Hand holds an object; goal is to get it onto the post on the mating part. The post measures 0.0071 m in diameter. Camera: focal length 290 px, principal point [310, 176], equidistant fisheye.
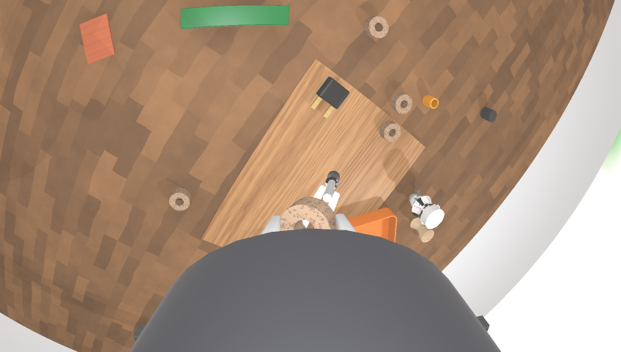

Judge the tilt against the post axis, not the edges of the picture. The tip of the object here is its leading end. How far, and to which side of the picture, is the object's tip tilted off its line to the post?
8.7° to the right
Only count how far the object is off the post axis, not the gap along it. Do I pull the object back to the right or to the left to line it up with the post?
right
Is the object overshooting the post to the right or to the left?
left
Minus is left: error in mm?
-5 mm
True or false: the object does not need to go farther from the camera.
False
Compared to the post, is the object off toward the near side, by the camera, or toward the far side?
Toward the near side, 2 mm.
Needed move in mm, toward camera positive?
-2 mm
